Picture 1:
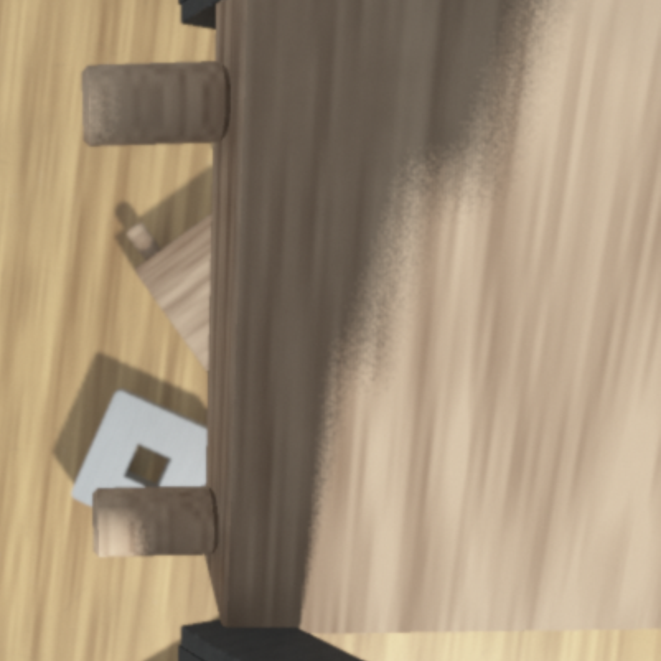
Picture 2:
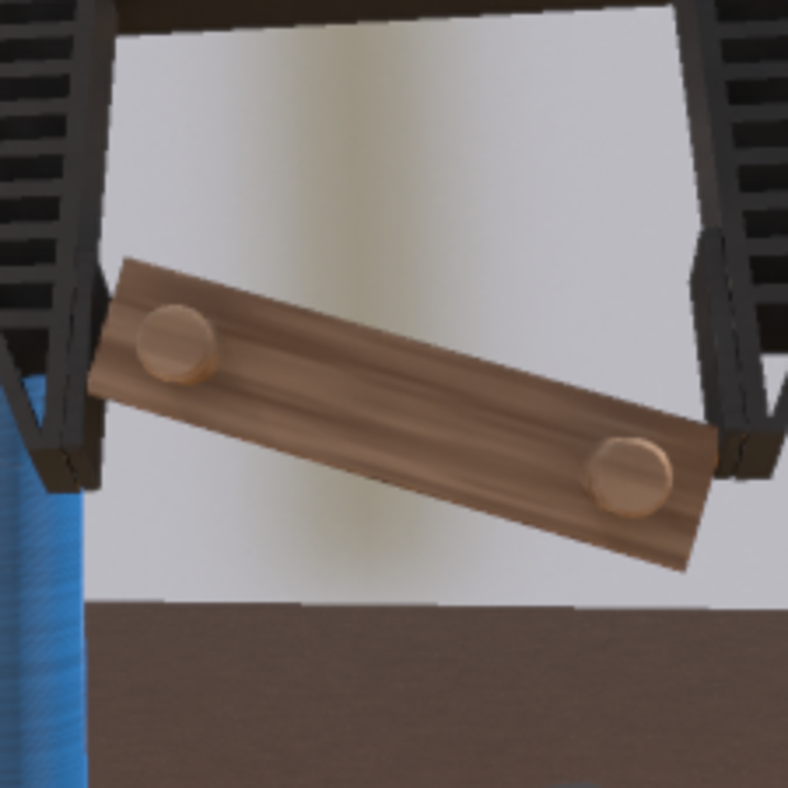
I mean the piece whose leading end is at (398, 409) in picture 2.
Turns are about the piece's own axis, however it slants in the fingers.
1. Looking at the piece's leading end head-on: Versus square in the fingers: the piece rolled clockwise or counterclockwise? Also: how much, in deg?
18.0° clockwise
